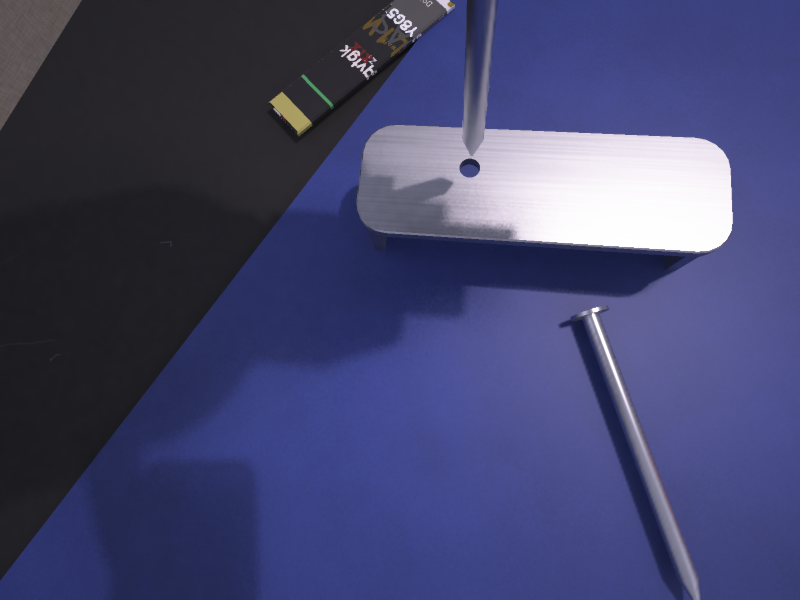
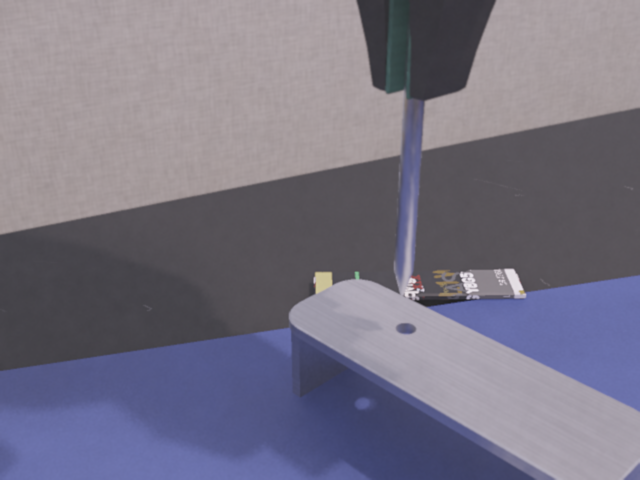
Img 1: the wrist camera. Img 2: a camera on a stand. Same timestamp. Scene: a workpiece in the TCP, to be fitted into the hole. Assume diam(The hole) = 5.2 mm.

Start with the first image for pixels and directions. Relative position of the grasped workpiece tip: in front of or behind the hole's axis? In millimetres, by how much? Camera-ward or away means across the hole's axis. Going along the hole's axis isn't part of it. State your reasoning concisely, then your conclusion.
The first image: lower end at [471, 154], hole at [469, 168]
The second image: lower end at [402, 295], hole at [405, 328]
Let g be the gap along the axis, d the offset away from the first image's camera, and s the offset to the right in the first image
s ≈ 0.1 mm
In the first image it looks 3.0 mm out along the axis: 0.46 g + 0.89 d = 3.0
In the second image it looks 8.0 mm out along the axis: 0.83 g + 0.42 d - 0.36 s = 8.0
Solving: g = 10.8 mm, d = -2.2 mm
Answer: 2.2 mm in front
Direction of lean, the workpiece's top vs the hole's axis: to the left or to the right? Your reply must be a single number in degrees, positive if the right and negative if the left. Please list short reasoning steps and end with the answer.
Lower end at [471, 154]
30 mm back along its center line: [478, 61]
If it were straight, that would be at [481, 69]
The difference has a component of 4.0 px to the left
At about 5.79 px/mm, that's 4.0 / 5.79 = 0.7 mm
Its top leans asin(0.7 / 30) = 1° that way, so its lower end points to the right
Answer: -1
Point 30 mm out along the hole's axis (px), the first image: [477, 95]
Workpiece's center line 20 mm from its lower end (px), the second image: [406, 218]
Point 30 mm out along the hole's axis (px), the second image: [411, 220]
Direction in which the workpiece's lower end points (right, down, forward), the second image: [-0.01, 0.91, 0.42]
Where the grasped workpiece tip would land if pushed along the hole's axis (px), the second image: [400, 332]
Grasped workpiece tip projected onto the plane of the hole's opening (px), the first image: [469, 175]
